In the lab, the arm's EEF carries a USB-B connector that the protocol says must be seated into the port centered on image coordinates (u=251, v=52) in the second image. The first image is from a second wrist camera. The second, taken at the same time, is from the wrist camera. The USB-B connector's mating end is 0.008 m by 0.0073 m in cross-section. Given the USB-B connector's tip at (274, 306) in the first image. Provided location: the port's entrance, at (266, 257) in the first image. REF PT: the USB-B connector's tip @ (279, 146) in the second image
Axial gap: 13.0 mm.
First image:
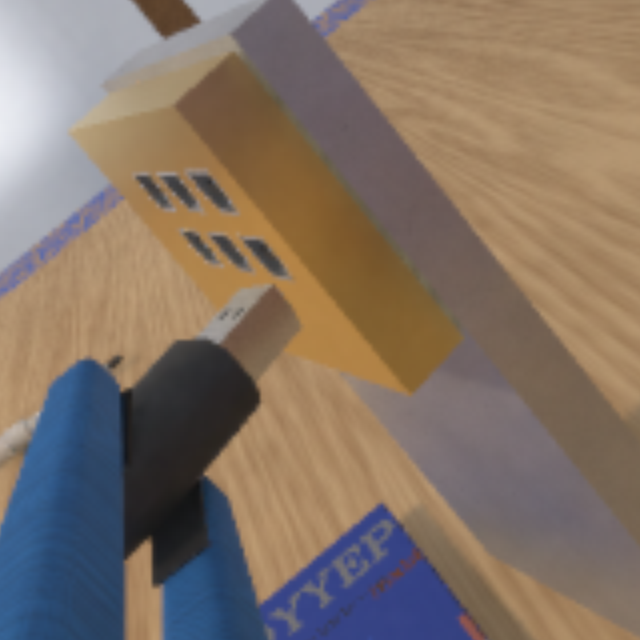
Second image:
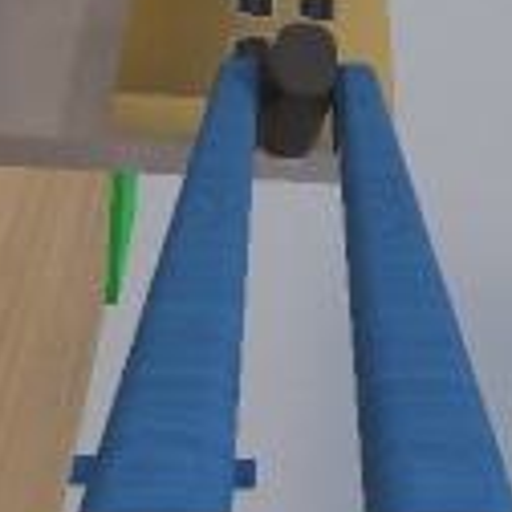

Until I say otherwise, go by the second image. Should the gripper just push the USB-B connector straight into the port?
No. Swing the USB-B connector's tail end 3° left and 13° away from the camera, pivoting on its tip. Twist it 2° clockwise, as seen from its tail end. Shift the USB-B connector 8.2 mm left and 31.9 mm away from the camera. Then guide it straight in.
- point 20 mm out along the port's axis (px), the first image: (182, 342)
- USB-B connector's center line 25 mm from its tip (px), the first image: (150, 447)
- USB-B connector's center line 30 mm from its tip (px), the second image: (299, 79)
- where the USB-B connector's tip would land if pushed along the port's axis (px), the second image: (273, 184)
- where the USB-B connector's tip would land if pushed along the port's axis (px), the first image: (340, 239)
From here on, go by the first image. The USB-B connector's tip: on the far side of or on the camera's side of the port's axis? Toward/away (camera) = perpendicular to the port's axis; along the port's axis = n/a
camera's side
